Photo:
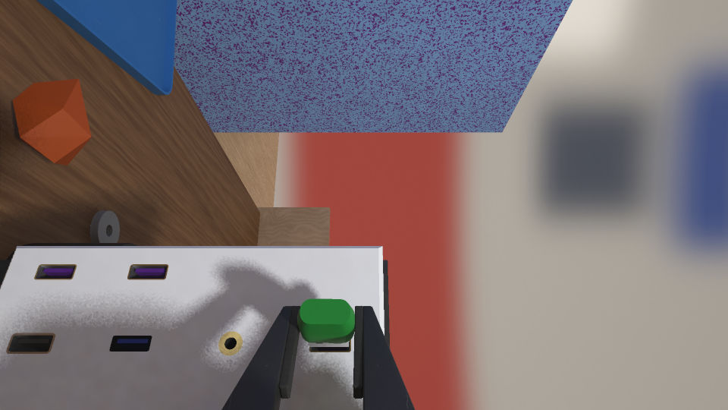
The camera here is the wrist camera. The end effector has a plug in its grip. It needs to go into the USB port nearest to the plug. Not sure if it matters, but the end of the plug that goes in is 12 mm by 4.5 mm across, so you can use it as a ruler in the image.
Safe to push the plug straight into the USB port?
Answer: Yes. It's lined up and straight, so guide it straight in.
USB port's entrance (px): (330, 343)
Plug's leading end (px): (329, 339)
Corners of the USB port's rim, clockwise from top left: (311, 335), (350, 335), (349, 351), (310, 351)
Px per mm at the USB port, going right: 3.2
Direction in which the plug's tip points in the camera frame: [-0.03, 0.48, 0.87]
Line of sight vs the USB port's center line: 14°
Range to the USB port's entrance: 15.3 cm
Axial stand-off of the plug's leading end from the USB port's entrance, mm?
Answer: Can't tell exactly when looking along the axis: about 0 to 12 mm. A look from the side would help.
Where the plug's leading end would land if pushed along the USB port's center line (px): (330, 343)
